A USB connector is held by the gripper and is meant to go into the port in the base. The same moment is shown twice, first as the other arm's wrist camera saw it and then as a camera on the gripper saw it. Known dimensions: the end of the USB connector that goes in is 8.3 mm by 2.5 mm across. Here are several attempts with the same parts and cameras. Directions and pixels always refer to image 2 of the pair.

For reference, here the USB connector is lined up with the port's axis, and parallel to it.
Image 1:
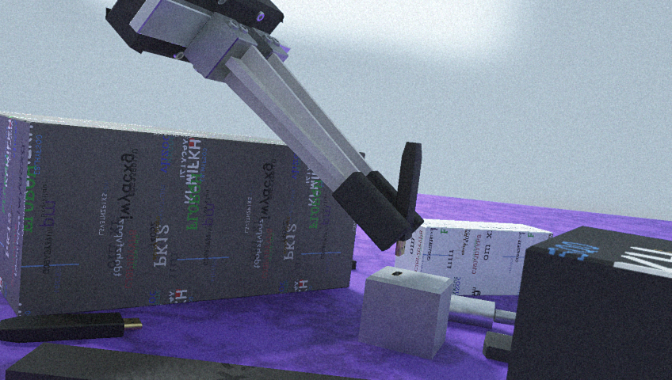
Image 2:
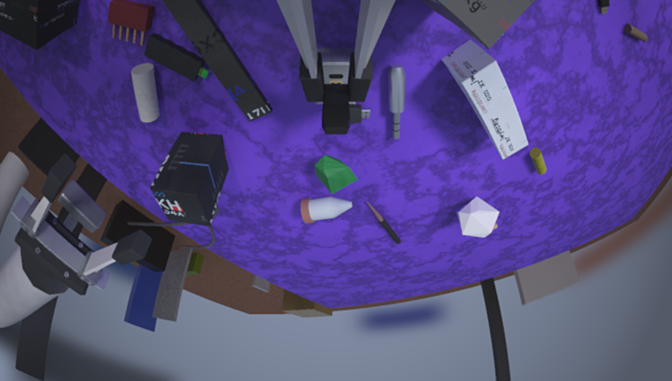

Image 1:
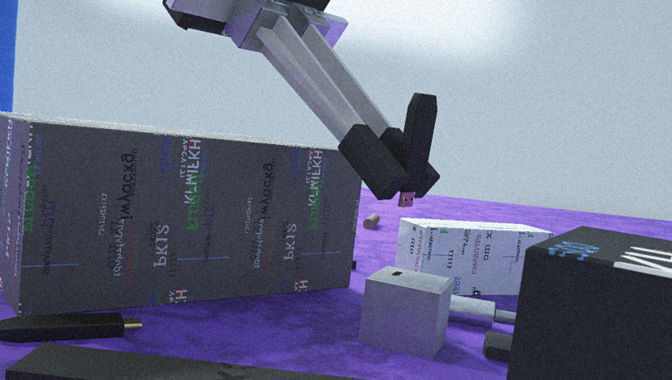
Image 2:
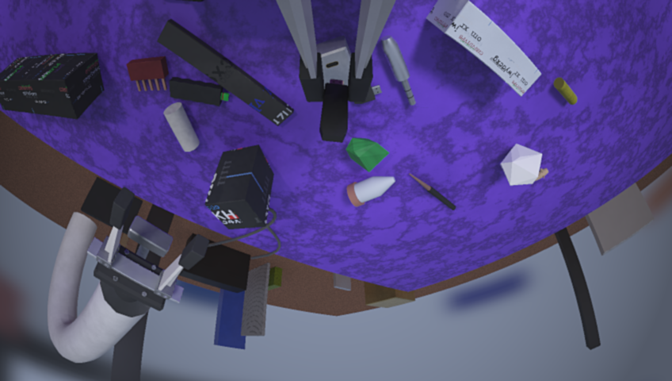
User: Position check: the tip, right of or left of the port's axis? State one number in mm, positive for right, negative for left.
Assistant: 2.5

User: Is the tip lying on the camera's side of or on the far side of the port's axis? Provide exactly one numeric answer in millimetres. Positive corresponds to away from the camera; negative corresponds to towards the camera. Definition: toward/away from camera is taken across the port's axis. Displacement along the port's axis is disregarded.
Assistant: -1.8

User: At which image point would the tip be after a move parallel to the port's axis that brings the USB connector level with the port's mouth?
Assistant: [335, 62]

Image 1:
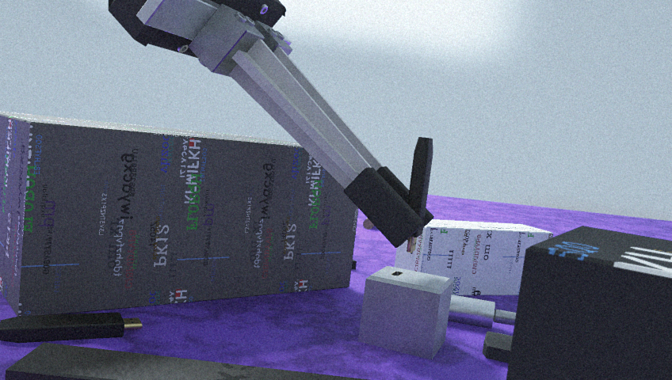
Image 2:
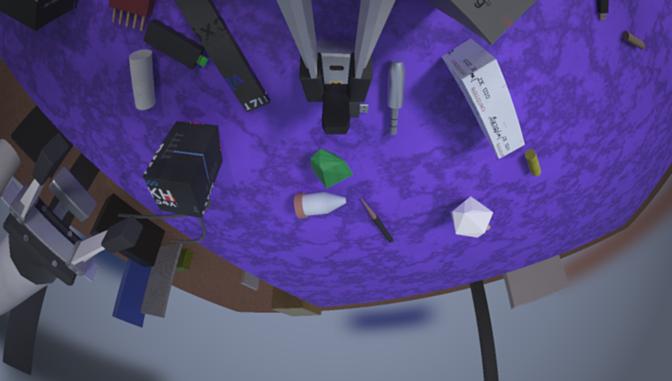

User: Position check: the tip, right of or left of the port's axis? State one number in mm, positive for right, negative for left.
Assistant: -0.5

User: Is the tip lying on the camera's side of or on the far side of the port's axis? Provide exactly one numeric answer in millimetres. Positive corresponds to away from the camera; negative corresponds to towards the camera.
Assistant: 4.7

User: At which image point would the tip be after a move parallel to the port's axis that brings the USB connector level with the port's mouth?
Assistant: [336, 74]

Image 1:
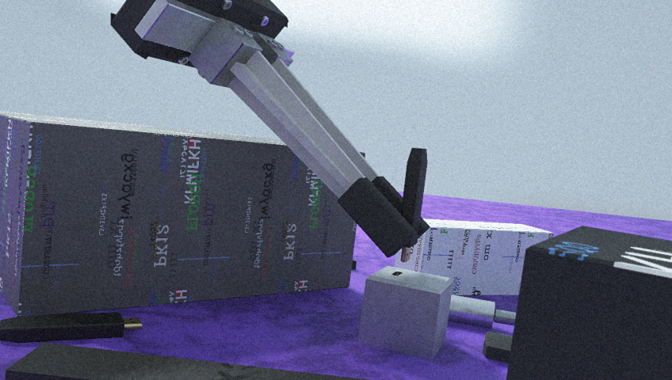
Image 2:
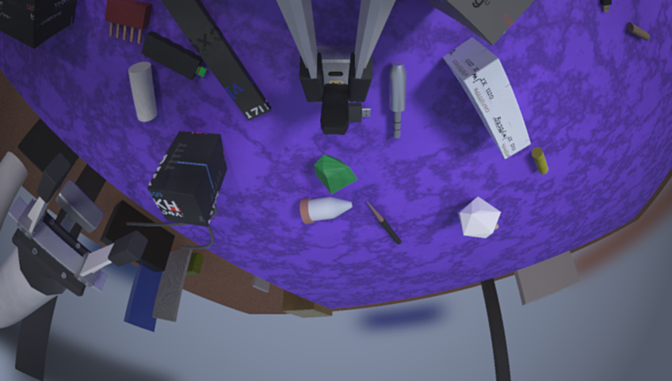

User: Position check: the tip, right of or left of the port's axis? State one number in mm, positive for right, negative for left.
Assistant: 0.5

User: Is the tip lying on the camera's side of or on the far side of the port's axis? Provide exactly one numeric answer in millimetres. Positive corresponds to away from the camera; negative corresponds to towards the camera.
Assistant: 2.6

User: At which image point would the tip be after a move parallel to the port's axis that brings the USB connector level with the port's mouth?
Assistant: [336, 77]
